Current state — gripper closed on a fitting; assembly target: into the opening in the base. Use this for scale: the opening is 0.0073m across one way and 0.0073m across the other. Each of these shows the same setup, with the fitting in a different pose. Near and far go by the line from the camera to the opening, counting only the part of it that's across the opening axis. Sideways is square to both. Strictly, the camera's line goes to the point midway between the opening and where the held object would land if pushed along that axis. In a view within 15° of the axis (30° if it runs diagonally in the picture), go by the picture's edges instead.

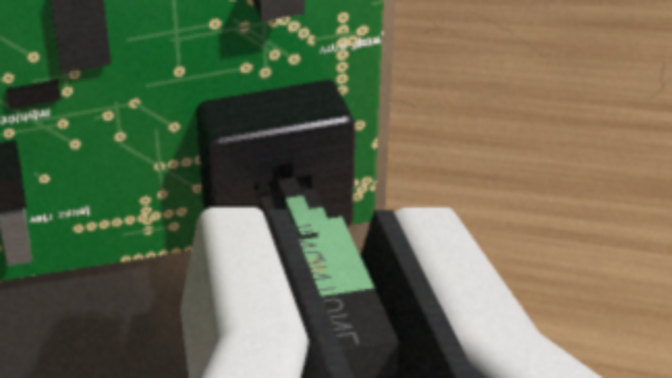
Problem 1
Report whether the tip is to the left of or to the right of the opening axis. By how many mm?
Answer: 0 mm

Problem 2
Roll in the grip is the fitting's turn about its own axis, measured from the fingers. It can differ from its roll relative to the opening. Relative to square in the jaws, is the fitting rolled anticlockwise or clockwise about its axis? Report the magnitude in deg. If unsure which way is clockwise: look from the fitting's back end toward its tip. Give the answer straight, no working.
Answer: 12.0° anticlockwise

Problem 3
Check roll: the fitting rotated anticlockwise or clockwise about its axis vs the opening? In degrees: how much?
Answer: 0.0°

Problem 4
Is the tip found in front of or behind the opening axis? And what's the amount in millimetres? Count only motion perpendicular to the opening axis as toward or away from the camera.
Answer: 0 mm
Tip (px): (286, 198)
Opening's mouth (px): (283, 187)
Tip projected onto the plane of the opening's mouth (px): (282, 188)

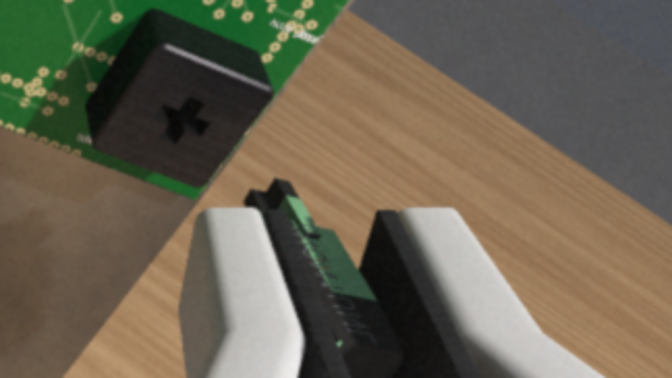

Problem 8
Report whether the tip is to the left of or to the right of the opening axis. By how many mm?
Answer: 8 mm right

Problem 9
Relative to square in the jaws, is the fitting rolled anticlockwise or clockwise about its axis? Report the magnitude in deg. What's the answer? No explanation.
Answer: 18.0° clockwise

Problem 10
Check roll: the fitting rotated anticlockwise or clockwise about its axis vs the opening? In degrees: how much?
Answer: 5.7° anticlockwise

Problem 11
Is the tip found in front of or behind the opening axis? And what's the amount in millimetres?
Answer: 8 mm behind
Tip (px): (268, 199)
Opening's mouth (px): (181, 121)
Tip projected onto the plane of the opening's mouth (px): (251, 148)
